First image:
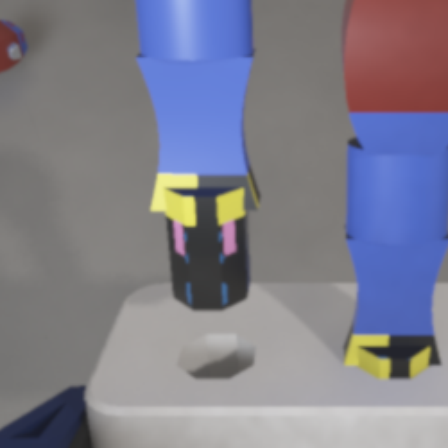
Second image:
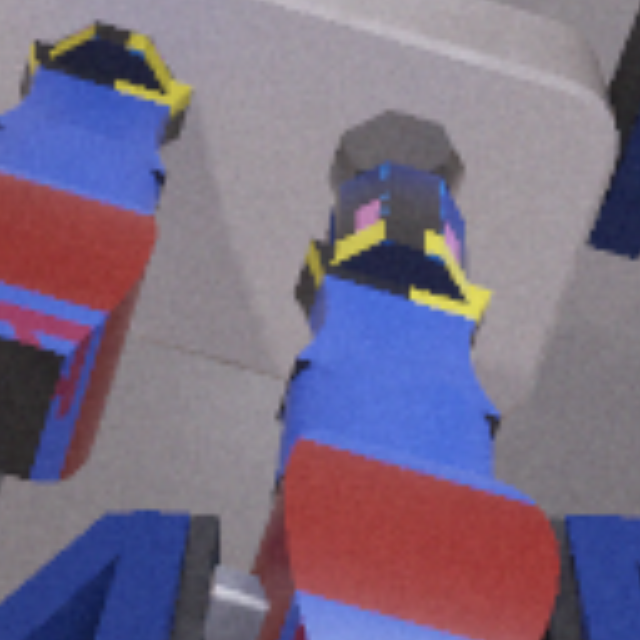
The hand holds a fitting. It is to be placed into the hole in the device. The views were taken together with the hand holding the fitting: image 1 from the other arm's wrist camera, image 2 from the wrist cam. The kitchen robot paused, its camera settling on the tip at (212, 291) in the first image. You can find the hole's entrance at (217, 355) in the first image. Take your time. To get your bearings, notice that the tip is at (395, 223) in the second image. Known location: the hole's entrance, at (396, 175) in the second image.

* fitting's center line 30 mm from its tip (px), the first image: (198, 76)
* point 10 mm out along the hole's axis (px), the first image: (213, 294)
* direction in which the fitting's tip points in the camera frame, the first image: [0.00, 0.91, 0.41]
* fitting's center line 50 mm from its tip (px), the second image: (384, 560)
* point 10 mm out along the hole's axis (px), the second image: (394, 220)
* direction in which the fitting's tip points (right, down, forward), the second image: [0.02, -0.29, 0.96]
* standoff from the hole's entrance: 11 mm
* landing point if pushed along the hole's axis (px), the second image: (396, 175)
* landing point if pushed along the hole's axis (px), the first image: (216, 355)
